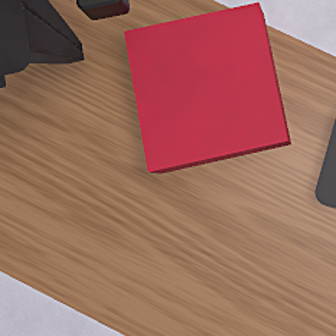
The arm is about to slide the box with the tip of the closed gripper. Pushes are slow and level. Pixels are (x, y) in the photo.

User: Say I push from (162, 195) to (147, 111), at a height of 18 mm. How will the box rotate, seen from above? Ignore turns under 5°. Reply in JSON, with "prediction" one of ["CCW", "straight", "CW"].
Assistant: {"prediction": "CW"}
